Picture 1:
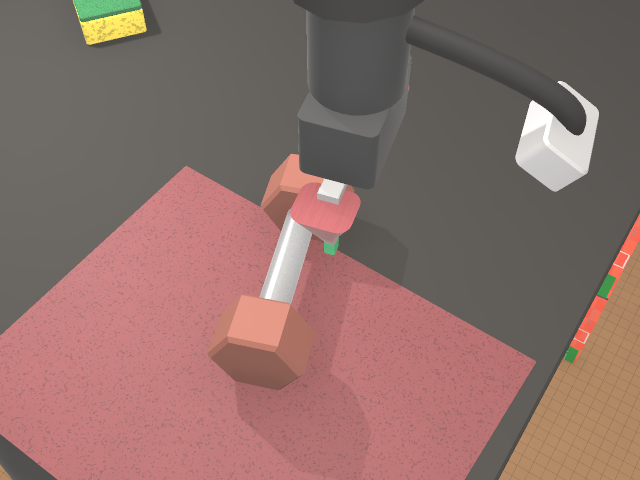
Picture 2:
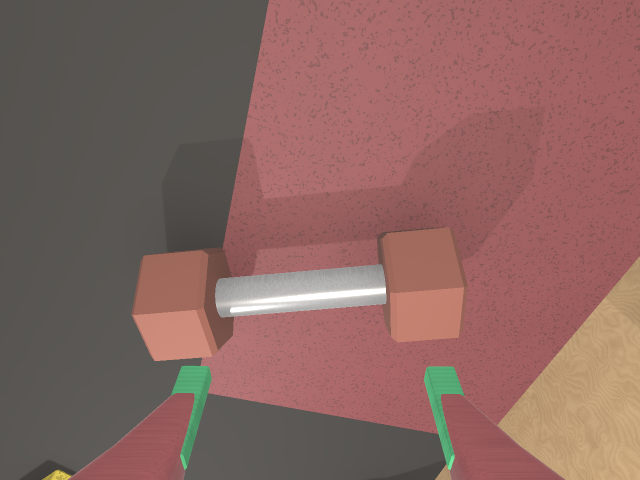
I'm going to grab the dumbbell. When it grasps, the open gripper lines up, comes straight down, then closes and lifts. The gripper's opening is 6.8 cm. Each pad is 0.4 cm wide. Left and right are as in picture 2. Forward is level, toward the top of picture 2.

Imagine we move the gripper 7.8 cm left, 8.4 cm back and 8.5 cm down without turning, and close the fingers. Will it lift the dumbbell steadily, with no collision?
No.

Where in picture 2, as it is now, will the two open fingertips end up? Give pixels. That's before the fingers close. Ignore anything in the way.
[134, 353] and [246, 353]
